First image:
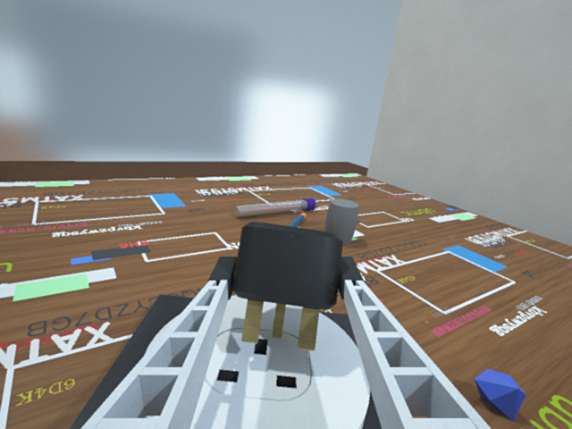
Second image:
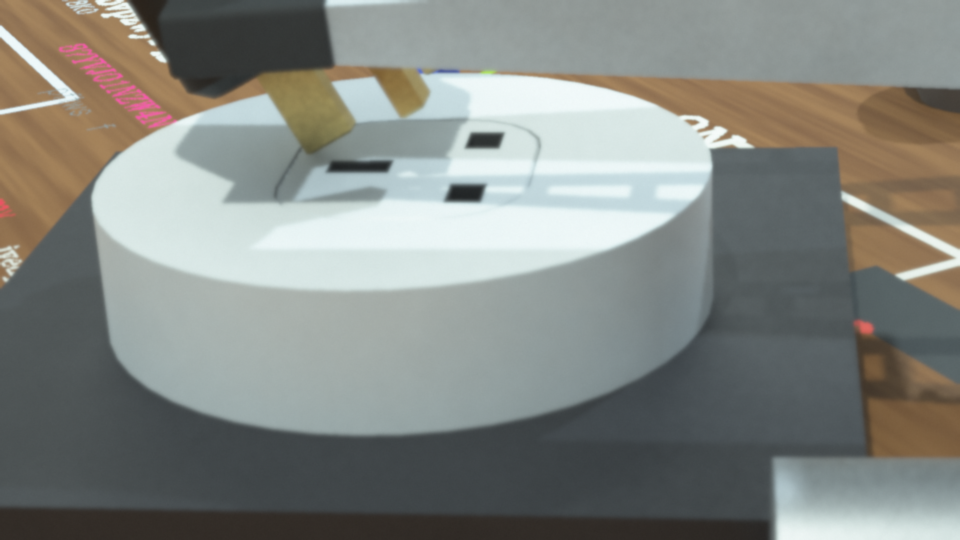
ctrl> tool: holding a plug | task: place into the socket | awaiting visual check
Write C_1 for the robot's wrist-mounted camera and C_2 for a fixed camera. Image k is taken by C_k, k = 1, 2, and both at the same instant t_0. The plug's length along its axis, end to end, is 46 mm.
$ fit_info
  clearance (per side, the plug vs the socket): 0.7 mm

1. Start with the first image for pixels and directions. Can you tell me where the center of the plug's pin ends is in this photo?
(277, 340)

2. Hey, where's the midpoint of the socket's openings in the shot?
(259, 359)

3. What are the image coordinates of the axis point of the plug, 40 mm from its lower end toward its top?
(290, 244)

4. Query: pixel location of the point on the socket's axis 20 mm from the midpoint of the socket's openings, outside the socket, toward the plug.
(264, 318)

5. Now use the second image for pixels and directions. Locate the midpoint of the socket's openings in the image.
(410, 166)

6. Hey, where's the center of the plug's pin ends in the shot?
(375, 116)

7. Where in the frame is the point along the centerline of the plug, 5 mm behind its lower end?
(356, 87)

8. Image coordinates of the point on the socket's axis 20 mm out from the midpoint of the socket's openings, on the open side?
(401, 33)

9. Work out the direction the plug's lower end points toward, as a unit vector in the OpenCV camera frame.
[0.52, 0.82, 0.25]

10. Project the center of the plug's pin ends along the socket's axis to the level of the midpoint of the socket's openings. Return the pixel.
(377, 151)

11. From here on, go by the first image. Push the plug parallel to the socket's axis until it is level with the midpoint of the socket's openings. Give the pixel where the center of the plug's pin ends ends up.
(275, 350)

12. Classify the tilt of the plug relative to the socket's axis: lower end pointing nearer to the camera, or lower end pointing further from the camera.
nearer

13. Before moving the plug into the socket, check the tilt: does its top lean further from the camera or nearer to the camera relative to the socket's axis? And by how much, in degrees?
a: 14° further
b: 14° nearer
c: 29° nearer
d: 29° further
d

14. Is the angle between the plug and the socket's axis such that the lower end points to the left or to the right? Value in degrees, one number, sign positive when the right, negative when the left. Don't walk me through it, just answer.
-1

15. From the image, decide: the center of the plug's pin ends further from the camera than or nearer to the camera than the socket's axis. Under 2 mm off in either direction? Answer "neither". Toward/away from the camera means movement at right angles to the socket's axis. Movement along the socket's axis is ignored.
further

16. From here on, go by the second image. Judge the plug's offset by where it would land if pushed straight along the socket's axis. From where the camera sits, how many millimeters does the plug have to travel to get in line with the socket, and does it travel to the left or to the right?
4.6 mm, to the right

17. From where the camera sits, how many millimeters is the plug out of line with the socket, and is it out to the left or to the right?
4.6 mm, to the left

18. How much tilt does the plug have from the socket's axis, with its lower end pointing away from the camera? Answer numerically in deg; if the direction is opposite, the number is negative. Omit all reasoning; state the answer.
-8

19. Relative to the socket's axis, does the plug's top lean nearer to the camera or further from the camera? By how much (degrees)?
further, 8°
